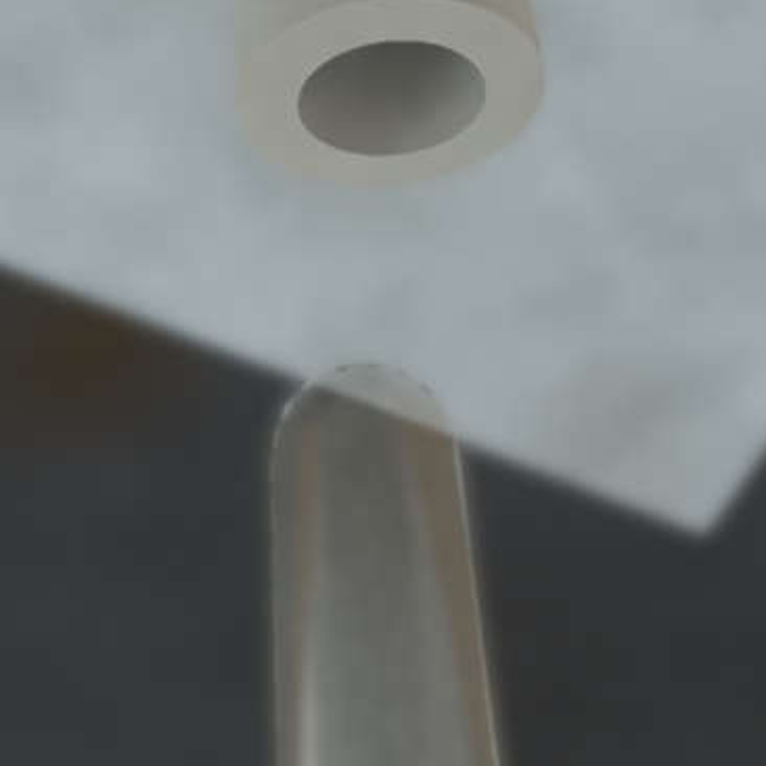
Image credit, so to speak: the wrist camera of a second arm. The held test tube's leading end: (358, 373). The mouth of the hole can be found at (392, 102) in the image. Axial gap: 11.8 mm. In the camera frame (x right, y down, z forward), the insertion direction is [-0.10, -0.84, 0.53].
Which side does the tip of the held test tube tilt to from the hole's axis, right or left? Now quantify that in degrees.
Right, 0.1°
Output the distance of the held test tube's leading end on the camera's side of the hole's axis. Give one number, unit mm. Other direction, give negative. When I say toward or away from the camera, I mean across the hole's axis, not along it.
-6.0
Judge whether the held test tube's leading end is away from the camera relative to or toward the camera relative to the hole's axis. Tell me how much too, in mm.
Away, 6.0 mm
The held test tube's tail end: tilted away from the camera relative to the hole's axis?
No
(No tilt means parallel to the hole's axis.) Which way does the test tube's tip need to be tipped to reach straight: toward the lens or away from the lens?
Toward the lens, by 4.4°.
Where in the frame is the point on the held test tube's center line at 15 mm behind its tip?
(383, 703)
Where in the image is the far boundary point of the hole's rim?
(395, 155)
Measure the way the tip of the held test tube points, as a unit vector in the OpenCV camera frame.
[-0.09, -0.80, 0.60]
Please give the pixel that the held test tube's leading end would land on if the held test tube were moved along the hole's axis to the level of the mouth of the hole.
(342, 173)
